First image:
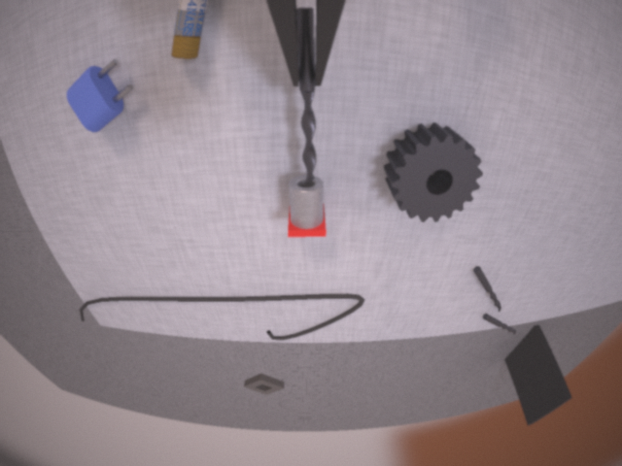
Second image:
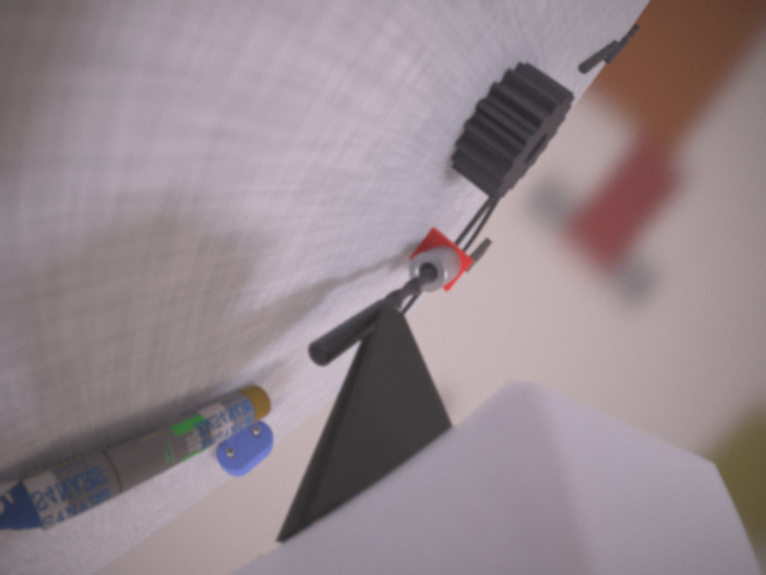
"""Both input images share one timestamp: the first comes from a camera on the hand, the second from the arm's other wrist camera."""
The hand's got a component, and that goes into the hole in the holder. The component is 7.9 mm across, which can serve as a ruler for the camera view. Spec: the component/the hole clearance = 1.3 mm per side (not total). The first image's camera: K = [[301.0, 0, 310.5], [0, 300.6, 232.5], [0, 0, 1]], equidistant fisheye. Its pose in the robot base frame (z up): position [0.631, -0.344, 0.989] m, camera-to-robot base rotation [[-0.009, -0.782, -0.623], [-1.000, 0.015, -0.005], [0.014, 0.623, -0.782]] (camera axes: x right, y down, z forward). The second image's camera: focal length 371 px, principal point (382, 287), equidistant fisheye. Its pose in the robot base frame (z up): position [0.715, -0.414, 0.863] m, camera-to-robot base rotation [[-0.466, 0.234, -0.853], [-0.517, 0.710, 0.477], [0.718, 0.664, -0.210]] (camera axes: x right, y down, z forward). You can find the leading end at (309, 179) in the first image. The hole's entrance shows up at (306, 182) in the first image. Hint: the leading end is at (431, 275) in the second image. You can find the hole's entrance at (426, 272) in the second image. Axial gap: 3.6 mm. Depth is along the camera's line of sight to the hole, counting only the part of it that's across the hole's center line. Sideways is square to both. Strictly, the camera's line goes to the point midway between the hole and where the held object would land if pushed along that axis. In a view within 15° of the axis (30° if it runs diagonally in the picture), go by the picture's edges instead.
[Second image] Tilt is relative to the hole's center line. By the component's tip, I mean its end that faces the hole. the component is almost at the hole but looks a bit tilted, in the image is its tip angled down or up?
its tip is angled up.
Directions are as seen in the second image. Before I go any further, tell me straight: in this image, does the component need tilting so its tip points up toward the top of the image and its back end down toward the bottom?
No
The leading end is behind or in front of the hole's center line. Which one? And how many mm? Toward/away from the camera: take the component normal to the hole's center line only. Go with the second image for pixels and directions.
In front, 3.2 mm
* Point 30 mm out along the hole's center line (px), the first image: (305, 134)
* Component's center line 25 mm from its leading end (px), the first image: (308, 139)
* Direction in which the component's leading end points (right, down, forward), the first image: [0.02, 0.76, 0.65]
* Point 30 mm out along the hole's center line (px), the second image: (401, 286)
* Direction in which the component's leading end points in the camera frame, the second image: [0.45, -0.26, 0.85]
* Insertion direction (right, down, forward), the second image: [0.47, -0.23, 0.85]
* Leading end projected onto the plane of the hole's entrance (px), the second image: (434, 273)
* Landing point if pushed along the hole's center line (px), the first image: (309, 185)
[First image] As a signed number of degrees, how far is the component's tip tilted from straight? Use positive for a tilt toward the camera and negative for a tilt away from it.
-2°
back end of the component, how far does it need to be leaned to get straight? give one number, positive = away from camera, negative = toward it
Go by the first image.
+2°
